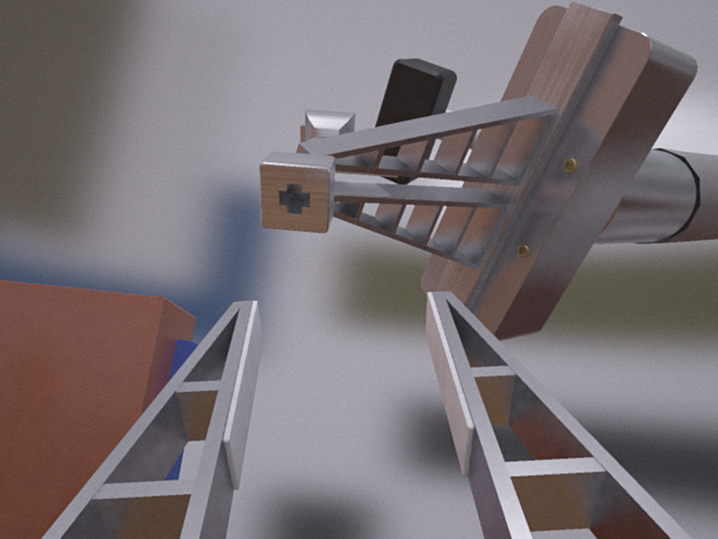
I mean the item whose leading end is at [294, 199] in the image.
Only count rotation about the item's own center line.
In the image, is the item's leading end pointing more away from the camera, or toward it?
Toward
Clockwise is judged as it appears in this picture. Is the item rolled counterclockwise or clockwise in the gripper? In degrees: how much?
15° counterclockwise
